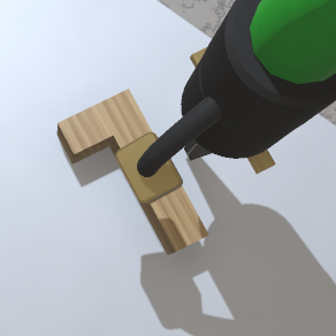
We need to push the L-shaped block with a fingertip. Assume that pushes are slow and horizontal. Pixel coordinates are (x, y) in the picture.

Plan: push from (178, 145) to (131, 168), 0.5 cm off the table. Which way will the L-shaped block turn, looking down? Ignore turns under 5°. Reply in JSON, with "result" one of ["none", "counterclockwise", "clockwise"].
{"result": "none"}

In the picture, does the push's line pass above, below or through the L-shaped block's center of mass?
Through it
